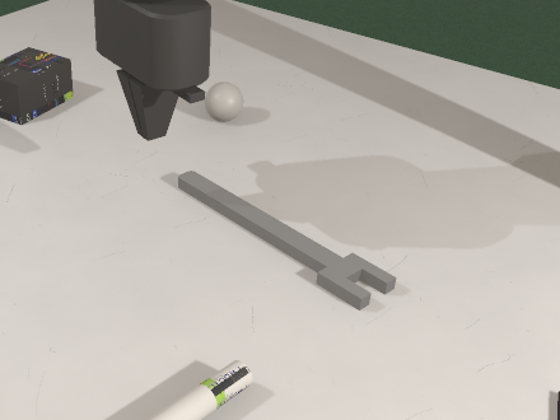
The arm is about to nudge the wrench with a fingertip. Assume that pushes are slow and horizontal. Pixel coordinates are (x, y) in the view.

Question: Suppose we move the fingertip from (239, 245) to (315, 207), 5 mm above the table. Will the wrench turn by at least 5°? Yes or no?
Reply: Yes
